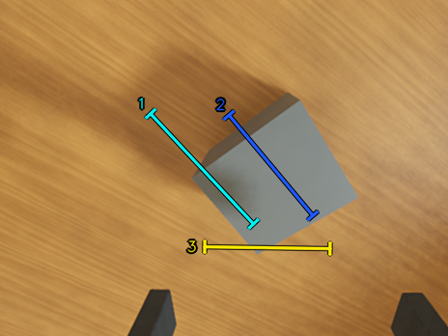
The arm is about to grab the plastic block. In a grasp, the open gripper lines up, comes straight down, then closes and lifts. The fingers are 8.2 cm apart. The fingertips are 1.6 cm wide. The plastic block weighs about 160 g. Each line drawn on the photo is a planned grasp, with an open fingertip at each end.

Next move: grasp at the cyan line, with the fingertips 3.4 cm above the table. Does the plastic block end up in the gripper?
No.
